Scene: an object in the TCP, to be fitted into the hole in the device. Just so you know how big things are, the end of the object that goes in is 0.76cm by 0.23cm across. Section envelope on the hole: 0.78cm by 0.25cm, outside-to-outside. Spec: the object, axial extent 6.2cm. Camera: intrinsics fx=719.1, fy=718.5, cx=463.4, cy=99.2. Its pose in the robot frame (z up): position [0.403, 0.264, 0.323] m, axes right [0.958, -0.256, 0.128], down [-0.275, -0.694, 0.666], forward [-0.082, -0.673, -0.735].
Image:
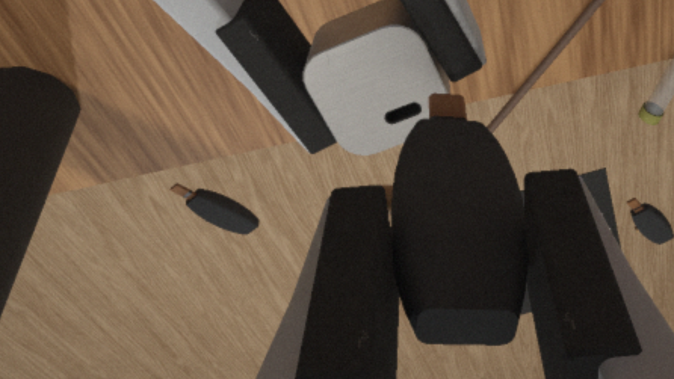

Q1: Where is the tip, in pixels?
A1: [446, 98]
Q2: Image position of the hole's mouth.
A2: [403, 113]
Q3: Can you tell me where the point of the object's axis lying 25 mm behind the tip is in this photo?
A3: [452, 168]
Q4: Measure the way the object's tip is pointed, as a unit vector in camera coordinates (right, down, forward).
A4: [-0.07, -0.50, 0.86]
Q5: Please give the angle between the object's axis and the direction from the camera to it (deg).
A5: 30.1 degrees
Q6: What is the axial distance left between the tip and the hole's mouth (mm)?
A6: 6 mm
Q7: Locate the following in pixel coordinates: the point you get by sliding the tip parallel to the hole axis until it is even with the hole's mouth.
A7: [445, 85]
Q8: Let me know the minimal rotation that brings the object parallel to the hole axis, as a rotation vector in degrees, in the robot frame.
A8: [-2, 0, 0]
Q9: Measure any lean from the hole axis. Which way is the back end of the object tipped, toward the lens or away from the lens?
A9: Away from the lens
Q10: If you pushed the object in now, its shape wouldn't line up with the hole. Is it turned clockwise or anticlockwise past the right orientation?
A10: It's turned clockwise past it.
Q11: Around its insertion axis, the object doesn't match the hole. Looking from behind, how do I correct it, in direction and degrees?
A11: Counter-clockwise by 27.5°
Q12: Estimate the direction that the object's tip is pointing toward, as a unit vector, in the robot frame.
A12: [0.00, -0.22, -0.98]
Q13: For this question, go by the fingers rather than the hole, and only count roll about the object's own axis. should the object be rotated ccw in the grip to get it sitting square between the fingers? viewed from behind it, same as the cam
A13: yes
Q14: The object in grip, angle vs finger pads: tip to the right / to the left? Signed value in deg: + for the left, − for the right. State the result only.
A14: +0.3
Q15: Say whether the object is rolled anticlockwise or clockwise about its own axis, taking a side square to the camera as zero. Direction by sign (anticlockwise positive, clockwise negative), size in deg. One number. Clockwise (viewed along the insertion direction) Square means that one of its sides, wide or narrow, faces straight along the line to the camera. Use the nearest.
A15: -9.4
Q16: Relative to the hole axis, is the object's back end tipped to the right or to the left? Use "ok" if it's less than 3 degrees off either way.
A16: ok
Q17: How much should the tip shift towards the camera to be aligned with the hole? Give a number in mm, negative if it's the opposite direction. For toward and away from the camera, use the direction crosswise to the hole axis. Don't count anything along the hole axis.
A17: -6
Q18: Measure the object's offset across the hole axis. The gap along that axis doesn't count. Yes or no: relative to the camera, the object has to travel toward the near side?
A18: No
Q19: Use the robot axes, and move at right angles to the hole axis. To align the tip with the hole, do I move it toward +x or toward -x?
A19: -x
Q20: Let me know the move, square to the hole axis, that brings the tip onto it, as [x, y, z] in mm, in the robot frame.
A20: [-10.8, -3.4, 0.9]
